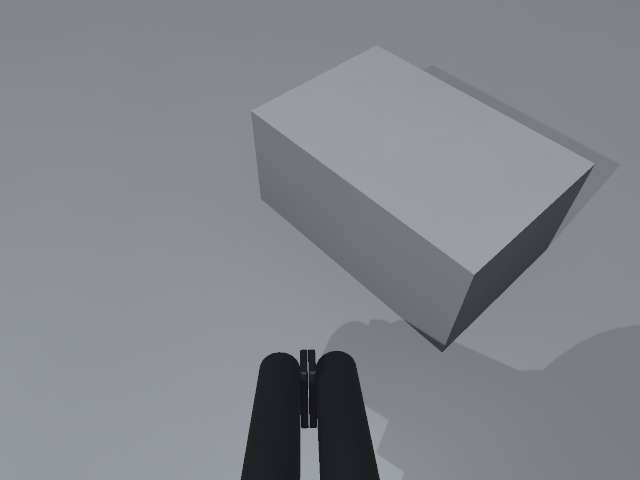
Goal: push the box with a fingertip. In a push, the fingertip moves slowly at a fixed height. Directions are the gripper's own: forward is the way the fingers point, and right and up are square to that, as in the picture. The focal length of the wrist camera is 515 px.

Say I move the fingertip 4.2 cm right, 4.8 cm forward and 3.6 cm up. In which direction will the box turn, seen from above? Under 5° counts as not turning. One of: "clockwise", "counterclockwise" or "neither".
counterclockwise
